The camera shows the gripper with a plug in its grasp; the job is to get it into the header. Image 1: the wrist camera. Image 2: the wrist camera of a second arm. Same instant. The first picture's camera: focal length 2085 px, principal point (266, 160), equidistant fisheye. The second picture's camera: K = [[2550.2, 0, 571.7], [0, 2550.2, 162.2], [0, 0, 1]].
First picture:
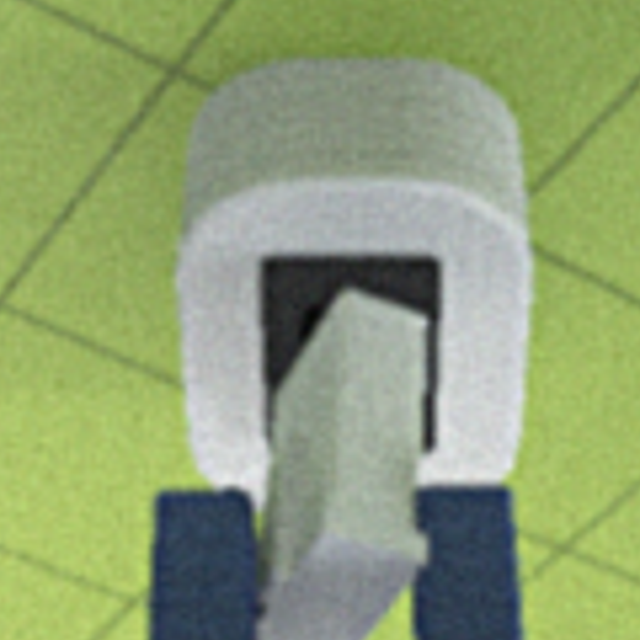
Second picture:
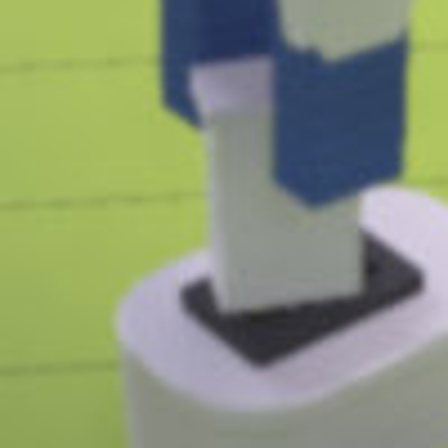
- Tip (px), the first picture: (349, 357)
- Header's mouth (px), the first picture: (350, 369)
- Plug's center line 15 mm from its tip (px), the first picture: (336, 518)
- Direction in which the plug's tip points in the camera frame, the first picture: [0.08, -0.65, 0.75]
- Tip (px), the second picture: (285, 283)
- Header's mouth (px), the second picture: (302, 280)
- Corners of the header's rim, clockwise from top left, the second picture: (219, 291), (338, 237), (384, 270), (265, 326)
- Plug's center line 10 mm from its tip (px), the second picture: (284, 195)
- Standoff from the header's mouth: 0.6 mm
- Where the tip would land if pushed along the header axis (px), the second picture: (286, 289)
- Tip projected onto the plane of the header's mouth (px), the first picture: (349, 351)
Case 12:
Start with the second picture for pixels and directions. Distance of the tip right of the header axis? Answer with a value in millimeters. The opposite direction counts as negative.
-1.6
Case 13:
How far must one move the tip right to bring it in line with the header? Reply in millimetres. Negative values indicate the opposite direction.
1.6
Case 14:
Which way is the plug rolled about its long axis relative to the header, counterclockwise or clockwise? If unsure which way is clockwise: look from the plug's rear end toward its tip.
Clockwise
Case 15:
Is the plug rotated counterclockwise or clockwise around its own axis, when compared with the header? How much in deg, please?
24 degrees clockwise
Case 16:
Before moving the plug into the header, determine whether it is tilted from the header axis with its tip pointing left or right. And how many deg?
1 degree left
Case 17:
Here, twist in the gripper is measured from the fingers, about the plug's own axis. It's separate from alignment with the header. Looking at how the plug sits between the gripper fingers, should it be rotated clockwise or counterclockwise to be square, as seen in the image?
Counterclockwise
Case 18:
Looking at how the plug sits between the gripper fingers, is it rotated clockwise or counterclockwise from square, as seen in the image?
Clockwise
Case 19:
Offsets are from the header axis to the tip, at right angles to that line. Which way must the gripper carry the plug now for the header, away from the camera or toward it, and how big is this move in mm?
Away from the camera, 1.2 mm.
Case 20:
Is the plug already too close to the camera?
Yes
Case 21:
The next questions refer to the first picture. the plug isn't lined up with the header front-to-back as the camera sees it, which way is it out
forward, toward the camera
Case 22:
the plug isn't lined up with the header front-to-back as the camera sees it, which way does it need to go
back, away from the camera
